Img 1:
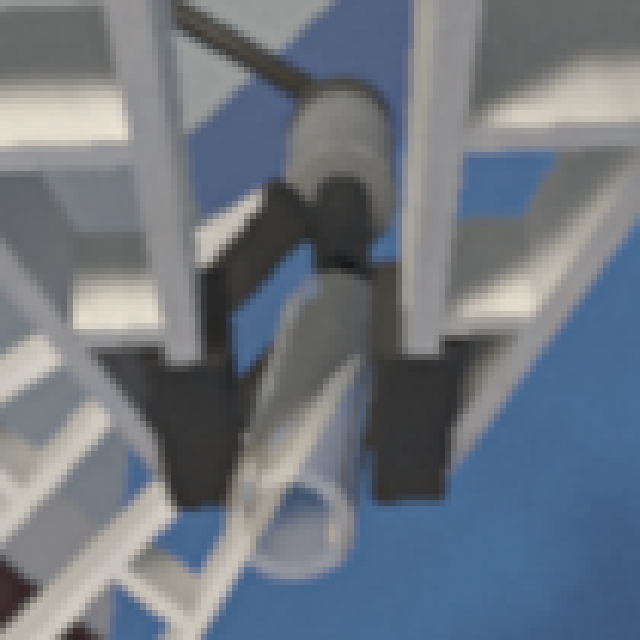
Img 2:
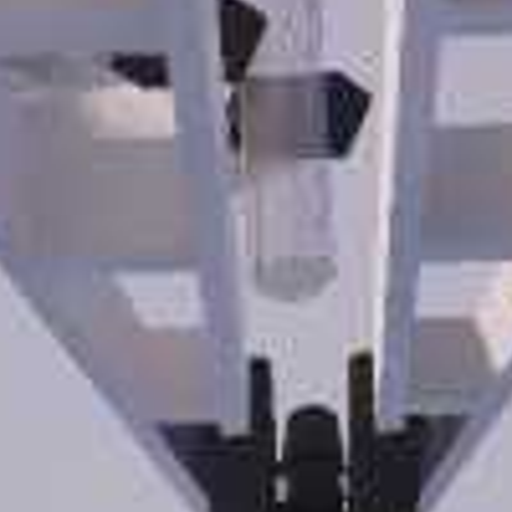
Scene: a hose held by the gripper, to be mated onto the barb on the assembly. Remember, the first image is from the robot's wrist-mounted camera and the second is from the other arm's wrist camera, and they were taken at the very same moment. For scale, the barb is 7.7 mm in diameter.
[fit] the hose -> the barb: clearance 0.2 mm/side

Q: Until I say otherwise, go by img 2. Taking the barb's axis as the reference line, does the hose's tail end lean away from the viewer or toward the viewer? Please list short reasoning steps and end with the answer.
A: Leading end at (292, 277)
30 mm back along its center line: (281, 78)
If it were straight, that would be at (289, 94)
The difference has a component of 17.2 px toward the viewer
At about 5.95 px/mm, that's 17.2 / 5.95 = 2.9 mm
Its tail end leans asin(2.9 / 30) = 6° that way, so its leading end points away from the viewer
=> Toward

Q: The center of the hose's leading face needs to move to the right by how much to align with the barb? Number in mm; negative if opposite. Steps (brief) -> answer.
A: Leading end at (292, 277), barb at (312, 419)
Gap along the axis ≈ 21.8 mm
Pushed straight on, it lands at (293, 428)
Its miss has a component of 18.5 px to the left
Scale that way ≈ 8.69 px/mm
Offset = 18.5 / 8.69 = 2.1 mm
=> 2.1

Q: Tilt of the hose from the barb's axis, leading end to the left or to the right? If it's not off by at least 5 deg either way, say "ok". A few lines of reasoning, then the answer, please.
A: Leading end at (292, 277)
30 mm back along its center line: (281, 78)
If it were straight, that would be at (289, 94)
The difference has a component of 7.9 px to the left
At about 7.72 px/mm, that's 7.9 / 7.72 = 1.0 mm
Its tail end leans asin(1.0 / 30) = 2° that way, so its leading end points to the right
=> ok

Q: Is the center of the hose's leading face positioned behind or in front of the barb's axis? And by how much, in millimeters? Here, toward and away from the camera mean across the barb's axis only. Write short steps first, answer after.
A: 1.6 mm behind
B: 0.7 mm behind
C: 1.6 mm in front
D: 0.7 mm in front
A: Img 2: leading end at (292, 277), barb at (312, 419)
Img 1: leading end at (336, 320), barb at (341, 275)
Let g be the gap along the axis, d the offset away from img 2's camera, and s the offset to the right in img 2
s ≈ -2.1 mm
In img 2 it looks 17.2 mm out along the axis: 0.83 g - 0.56 d = 17.2
In img 1 it looks -0.5 mm across the axis (right is positive): 0.67 d + 0.74 s = -0.5
Solving: g = 21.8 mm, d = 1.6 mm
=> A

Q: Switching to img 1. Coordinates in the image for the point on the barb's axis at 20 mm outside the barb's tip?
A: (340, 338)

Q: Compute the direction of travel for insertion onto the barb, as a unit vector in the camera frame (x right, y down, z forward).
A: [0.05, -0.51, 0.86]

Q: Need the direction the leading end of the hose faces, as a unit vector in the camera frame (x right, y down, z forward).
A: [0.14, -0.55, 0.82]

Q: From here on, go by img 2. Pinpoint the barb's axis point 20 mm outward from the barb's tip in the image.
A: (309, 280)

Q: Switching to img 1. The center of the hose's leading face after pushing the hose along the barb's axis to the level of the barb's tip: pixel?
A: (337, 253)

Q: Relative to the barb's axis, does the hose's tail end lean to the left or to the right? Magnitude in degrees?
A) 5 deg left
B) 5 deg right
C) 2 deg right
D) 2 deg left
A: A

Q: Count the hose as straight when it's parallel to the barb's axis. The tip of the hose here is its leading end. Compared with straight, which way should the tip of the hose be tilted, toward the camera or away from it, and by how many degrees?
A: Away from the camera, 3°

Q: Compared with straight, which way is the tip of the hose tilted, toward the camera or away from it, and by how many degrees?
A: Toward the camera, 3°
